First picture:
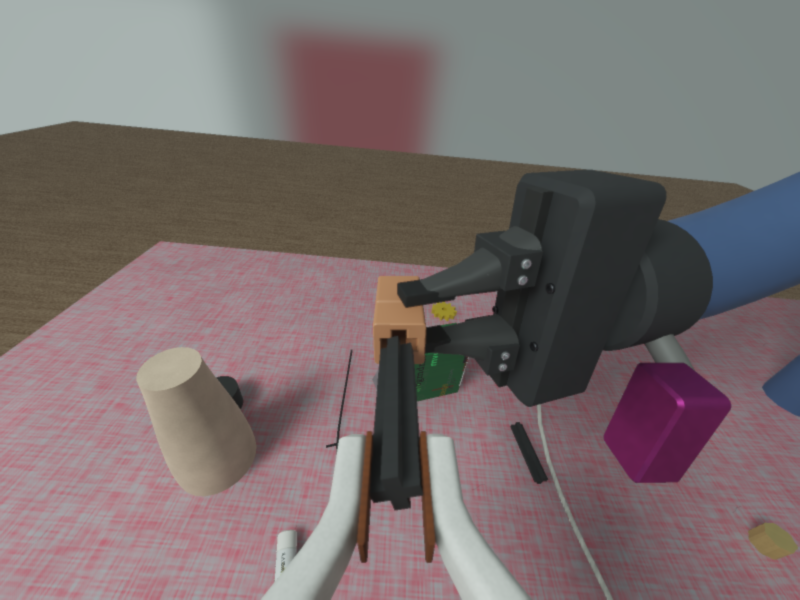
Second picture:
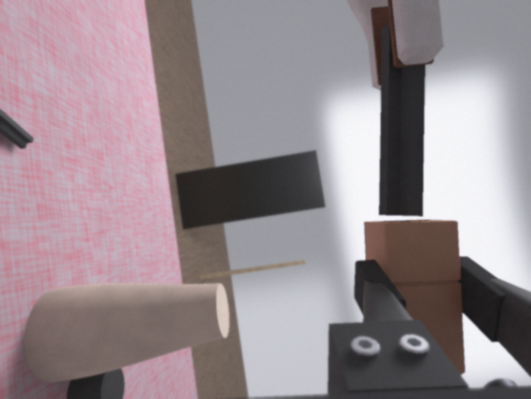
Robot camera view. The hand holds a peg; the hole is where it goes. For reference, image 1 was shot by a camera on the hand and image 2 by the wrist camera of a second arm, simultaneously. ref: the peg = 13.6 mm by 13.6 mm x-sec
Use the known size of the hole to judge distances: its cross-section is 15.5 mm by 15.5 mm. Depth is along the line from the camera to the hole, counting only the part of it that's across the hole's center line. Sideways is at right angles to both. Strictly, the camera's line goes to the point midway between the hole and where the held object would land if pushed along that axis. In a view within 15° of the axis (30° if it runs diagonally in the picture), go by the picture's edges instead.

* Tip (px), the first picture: [396, 349]
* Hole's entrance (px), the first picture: [399, 345]
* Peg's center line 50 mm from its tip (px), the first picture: [396, 454]
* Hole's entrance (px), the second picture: [406, 220]
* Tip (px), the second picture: [400, 216]
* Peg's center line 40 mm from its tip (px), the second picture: [402, 93]
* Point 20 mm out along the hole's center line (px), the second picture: [403, 158]
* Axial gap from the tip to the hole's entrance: 1.5 mm
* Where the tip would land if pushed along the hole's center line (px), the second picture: [401, 220]
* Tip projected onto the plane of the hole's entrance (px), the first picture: [396, 347]
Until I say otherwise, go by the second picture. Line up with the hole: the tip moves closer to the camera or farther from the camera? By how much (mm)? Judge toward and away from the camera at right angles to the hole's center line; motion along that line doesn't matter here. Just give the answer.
Closer, 0.5 mm
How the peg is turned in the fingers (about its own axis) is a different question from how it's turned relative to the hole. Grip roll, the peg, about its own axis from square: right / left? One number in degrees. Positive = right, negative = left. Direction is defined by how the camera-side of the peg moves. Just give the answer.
15
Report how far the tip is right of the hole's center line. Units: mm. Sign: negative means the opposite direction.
-1.7
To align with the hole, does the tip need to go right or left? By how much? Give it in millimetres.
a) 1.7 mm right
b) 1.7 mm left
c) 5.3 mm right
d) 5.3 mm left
a
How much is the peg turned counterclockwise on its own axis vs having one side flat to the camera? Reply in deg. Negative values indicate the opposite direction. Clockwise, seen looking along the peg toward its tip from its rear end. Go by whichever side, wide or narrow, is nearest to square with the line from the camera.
36
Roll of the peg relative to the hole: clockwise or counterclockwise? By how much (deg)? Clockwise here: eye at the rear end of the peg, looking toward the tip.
Counterclockwise, 15°
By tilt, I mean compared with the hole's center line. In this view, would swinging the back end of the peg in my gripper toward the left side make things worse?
No
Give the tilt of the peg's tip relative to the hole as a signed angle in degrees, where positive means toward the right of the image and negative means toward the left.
-3°
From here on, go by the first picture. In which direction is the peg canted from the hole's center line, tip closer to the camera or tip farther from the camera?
Farther
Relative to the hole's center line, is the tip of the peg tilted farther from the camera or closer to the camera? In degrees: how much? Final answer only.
Farther, 4°
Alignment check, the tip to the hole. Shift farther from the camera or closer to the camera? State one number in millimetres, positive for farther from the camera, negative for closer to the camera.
-1.4
